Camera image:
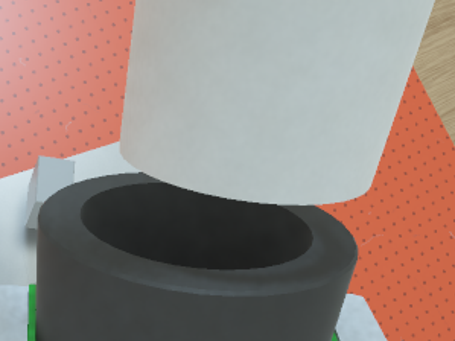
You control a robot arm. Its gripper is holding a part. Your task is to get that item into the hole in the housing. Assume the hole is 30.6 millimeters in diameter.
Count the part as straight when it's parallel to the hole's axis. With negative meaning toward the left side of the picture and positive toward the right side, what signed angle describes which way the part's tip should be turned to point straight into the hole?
+2°

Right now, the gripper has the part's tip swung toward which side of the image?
Left

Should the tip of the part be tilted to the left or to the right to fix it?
The tip should be tilted to the right.

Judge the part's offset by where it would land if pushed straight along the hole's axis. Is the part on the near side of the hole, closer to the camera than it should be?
Yes

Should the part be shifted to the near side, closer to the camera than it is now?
No

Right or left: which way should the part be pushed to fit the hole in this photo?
It should be pushed to the left.

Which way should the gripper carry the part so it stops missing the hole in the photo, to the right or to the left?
It should carry it to the left.
